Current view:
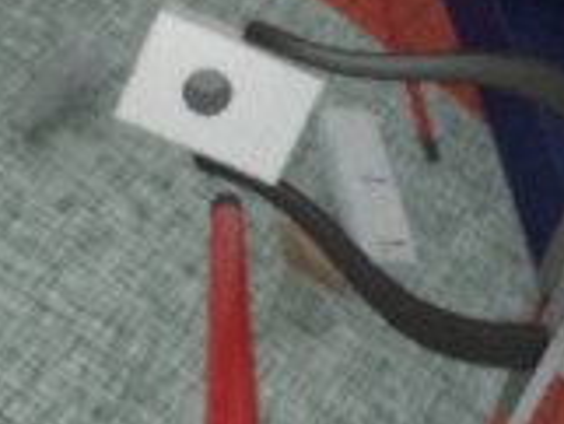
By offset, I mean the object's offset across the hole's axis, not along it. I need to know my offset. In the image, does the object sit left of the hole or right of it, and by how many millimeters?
Right of it, 4.5 mm
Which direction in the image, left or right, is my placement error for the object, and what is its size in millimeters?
Right, 4.5 mm
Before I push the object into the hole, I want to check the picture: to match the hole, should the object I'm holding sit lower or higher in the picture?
higher
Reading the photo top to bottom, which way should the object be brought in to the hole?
Toward the top
